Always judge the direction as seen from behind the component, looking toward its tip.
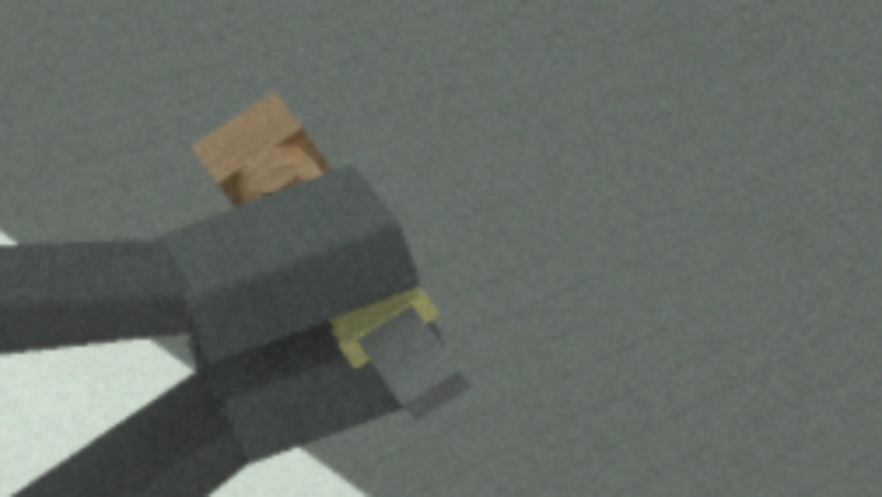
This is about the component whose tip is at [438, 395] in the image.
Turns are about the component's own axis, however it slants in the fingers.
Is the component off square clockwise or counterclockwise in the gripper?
Clockwise
